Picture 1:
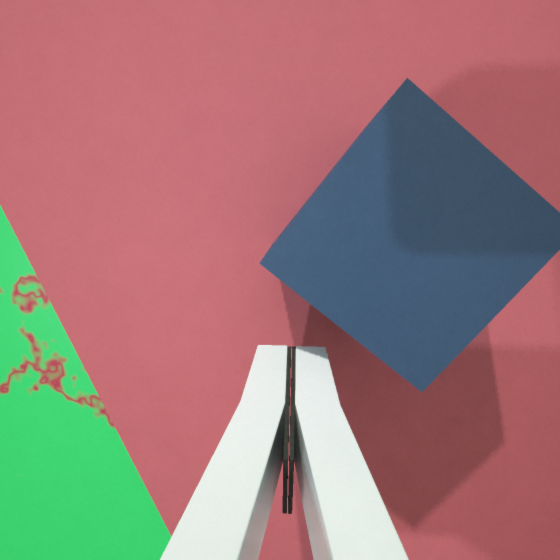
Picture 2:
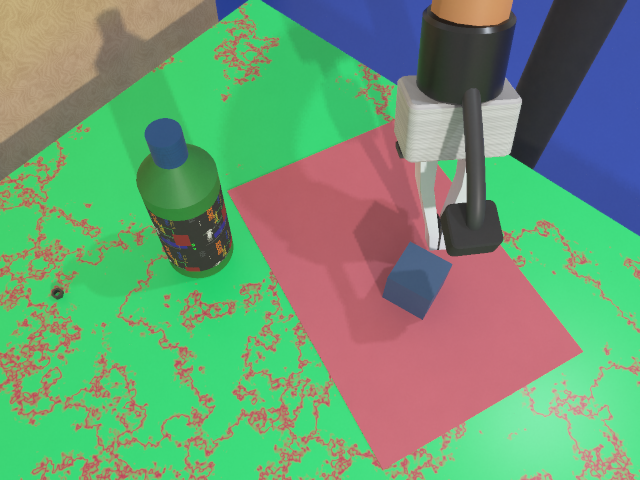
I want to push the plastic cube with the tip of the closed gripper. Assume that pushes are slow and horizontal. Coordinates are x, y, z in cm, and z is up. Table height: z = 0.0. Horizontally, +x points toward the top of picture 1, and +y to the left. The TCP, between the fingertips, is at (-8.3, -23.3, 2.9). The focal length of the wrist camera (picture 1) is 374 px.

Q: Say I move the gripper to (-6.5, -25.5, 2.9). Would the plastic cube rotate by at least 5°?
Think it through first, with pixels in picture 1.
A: The push goes from (290, 372) to (380, 306).
In picture 1, it goes mostly right.
The center of mass is at (388, 238). Projected to the push's height, it's at (394, 240).
The push's line passes below the center of mass.
Pushing right, below the center of mass, turns it counterclockwise.
Answer: Yes
